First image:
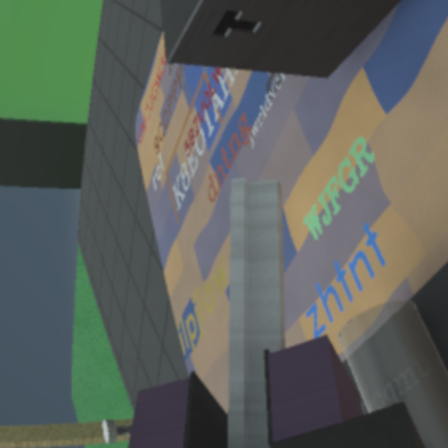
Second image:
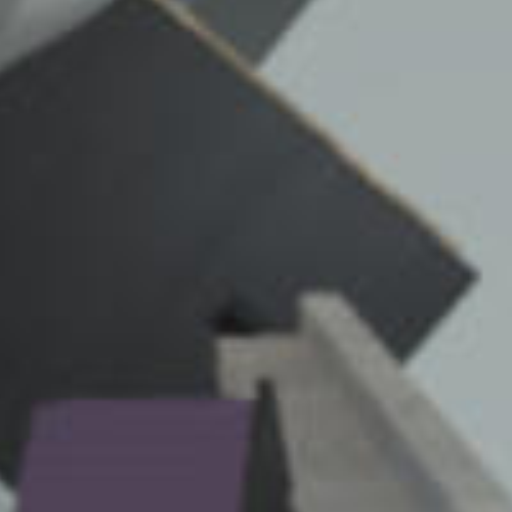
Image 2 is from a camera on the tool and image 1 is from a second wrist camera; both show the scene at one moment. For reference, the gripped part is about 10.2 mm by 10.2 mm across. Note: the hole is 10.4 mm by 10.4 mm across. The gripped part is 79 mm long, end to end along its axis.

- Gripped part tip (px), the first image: (258, 184)
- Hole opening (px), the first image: (238, 25)
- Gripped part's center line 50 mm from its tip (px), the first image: (259, 400)
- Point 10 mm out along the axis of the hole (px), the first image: (244, 56)
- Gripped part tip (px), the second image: (278, 357)
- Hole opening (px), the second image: (258, 343)
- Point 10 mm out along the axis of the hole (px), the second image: (255, 355)
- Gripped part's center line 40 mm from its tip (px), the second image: (355, 488)
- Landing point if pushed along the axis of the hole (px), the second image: (286, 308)
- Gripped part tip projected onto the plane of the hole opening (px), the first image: (231, 36)
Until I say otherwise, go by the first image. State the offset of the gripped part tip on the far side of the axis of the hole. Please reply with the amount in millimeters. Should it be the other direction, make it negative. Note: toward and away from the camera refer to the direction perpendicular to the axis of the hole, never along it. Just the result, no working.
4.3
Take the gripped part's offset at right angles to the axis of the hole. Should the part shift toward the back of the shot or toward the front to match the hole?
Toward the front
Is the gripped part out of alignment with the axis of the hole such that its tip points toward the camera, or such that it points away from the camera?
Away
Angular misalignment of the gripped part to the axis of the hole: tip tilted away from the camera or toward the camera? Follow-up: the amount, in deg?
Away, 4°
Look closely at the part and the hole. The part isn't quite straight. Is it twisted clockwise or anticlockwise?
anticlockwise
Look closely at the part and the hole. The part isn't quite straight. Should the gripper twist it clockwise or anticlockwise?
clockwise
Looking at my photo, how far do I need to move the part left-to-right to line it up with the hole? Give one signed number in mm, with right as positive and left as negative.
+2.2 mm
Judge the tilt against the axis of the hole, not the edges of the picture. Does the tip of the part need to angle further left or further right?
Further left
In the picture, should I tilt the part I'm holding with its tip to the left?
Yes
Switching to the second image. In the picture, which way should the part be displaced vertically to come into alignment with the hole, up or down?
Down
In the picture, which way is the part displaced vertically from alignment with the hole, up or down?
Up
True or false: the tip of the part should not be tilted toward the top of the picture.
True
